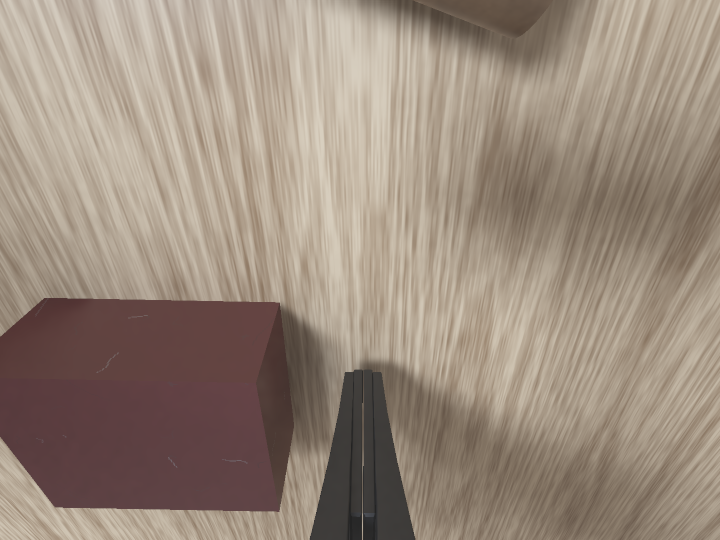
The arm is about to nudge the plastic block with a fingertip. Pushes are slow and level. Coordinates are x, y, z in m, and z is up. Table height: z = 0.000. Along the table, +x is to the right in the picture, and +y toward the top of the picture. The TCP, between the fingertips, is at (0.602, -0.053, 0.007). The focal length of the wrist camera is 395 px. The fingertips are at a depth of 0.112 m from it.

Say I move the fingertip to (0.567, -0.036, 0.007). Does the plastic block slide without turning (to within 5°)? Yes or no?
No

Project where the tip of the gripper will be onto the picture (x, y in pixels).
(229, 342)
